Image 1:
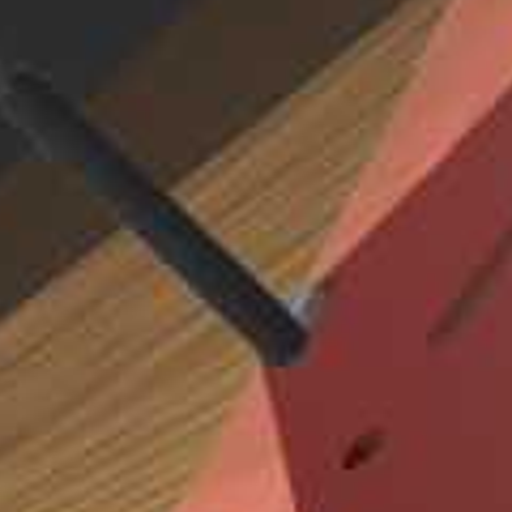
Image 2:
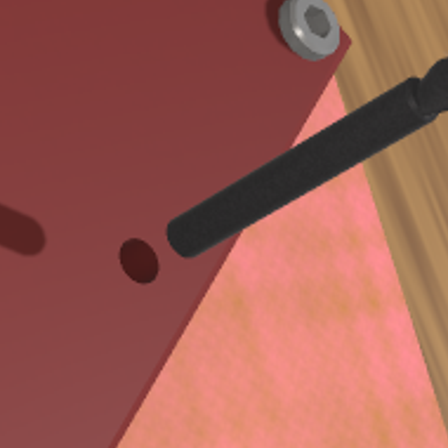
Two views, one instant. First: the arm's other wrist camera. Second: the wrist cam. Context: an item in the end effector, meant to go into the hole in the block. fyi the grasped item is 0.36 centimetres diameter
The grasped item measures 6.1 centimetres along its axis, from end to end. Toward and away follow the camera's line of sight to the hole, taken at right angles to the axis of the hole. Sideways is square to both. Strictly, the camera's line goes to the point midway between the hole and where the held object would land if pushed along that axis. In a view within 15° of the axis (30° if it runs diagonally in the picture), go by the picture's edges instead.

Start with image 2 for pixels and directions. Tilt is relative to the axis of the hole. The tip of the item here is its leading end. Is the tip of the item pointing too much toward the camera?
Yes

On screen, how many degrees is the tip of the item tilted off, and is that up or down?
2°, down

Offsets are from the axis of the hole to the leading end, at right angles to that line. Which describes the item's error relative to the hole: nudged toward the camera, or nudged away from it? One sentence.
It's nudged toward the camera.
